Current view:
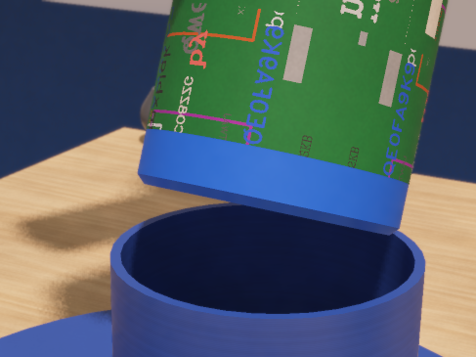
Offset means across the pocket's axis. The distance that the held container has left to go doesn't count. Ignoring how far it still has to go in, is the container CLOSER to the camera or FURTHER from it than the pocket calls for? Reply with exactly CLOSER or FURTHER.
CLOSER
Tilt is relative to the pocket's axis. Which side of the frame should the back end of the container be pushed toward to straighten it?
Left
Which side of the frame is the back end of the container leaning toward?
Right
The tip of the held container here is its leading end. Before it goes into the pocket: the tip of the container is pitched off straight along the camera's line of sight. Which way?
Toward the lens
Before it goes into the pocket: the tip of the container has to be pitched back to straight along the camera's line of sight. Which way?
Away from the lens
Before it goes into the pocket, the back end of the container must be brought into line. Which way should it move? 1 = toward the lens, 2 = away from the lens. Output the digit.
1
